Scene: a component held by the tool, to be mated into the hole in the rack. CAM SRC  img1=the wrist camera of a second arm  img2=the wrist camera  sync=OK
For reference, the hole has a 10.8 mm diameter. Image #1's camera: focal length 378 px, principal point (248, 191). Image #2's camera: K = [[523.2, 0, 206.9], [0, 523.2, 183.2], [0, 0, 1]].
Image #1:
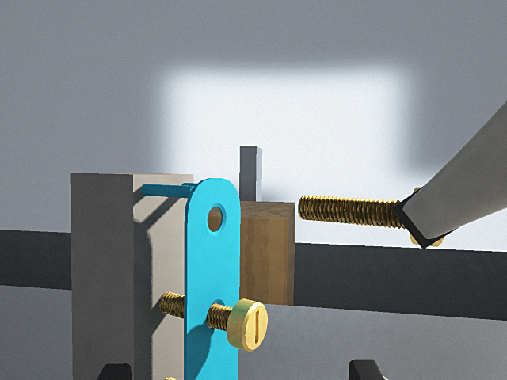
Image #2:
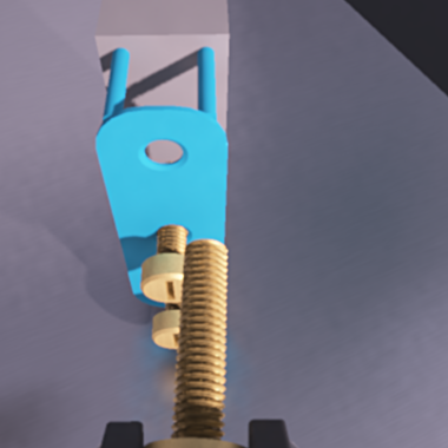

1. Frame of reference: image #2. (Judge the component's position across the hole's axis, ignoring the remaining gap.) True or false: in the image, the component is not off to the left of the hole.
True
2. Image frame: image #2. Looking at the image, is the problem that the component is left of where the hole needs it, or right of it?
It's right of it.
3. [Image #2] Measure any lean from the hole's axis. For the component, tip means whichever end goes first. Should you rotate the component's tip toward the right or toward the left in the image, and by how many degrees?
Toward the left, 2.7°
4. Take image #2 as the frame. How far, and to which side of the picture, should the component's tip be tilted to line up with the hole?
2.7° to the left
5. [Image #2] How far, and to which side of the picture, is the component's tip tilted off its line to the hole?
2.7° to the right
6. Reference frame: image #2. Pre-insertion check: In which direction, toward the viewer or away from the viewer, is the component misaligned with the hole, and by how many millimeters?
Toward the viewer, 7.1 mm
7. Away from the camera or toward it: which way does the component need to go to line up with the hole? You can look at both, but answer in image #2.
away
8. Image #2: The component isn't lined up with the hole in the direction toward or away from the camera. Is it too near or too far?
Too near
